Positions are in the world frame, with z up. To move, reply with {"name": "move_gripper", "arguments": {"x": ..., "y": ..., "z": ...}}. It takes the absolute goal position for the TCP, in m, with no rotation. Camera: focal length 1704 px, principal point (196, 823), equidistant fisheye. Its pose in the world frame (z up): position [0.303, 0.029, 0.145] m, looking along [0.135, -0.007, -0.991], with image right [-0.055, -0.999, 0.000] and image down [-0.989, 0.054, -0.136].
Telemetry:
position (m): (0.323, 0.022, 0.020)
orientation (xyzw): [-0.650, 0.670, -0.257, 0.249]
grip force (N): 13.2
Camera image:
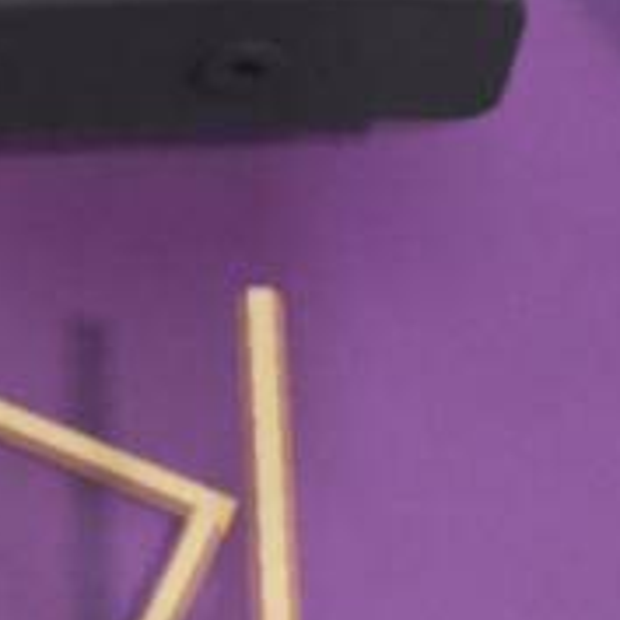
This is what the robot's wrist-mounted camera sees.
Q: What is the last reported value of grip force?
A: 13.2 N
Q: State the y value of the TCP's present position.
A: 0.022
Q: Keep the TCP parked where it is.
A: {"name": "move_gripper", "arguments": {"x": 0.323, "y": 0.022, "z": 0.020}}
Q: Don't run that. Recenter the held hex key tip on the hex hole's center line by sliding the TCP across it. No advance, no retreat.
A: {"name": "move_gripper", "arguments": {"x": 0.323, "y": 0.022, "z": 0.020}}
